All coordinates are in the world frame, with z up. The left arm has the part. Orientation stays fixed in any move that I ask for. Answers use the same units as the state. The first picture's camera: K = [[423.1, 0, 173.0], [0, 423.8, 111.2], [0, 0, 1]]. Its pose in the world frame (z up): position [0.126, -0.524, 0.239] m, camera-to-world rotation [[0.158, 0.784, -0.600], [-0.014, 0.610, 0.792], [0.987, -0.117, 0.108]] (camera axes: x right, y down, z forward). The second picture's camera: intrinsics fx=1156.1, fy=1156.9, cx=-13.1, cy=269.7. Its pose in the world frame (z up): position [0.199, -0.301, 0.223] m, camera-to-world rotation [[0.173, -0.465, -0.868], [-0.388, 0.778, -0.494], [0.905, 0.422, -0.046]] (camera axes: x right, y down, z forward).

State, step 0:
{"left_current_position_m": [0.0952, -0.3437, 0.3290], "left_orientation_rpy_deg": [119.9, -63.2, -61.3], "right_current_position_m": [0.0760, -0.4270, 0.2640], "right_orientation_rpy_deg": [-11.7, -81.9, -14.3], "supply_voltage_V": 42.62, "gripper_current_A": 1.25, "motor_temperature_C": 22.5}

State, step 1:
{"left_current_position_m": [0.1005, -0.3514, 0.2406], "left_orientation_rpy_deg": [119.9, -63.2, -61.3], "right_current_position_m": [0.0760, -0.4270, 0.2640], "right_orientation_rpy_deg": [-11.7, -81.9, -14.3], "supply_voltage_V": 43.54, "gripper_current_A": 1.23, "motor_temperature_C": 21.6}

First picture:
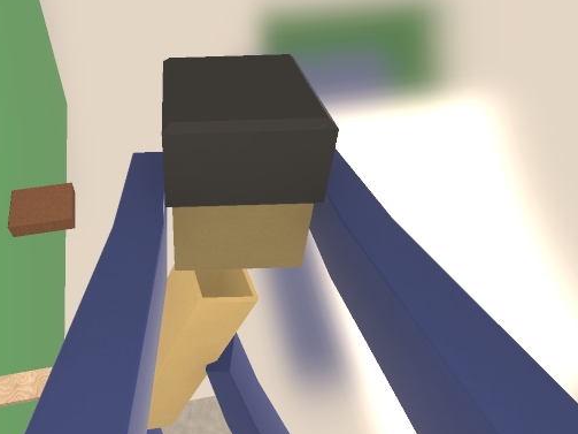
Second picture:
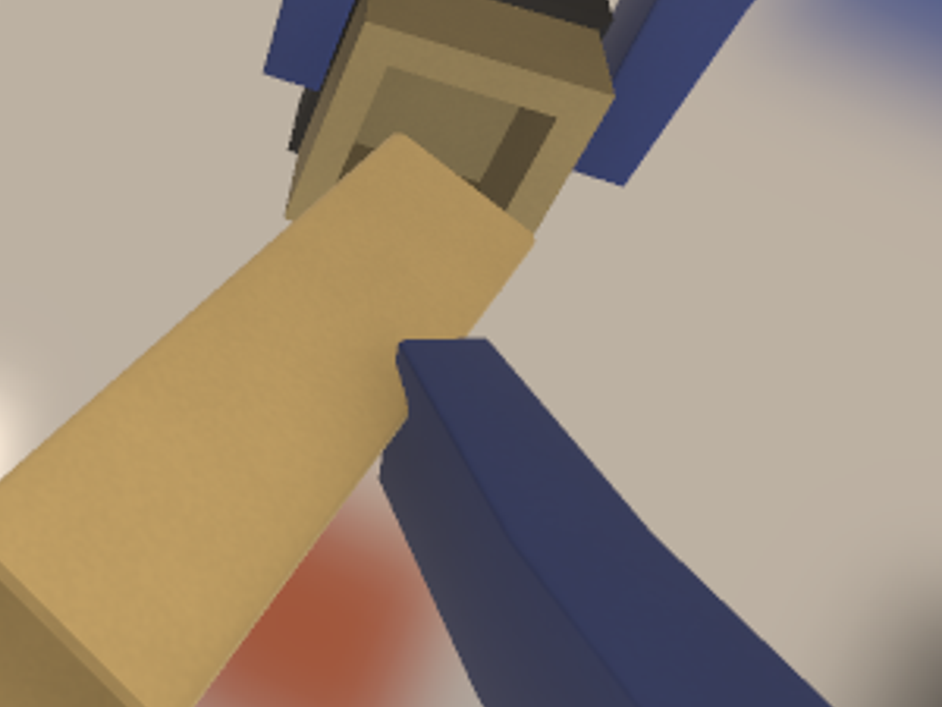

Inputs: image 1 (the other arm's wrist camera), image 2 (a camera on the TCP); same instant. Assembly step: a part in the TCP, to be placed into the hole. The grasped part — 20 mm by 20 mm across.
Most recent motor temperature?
21.6 C
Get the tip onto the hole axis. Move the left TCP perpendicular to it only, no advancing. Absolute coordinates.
[0.1010, -0.3515, 0.2429]
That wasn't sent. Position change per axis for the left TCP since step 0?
[0.0053, -0.0077, -0.0884]
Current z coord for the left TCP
0.2406 m
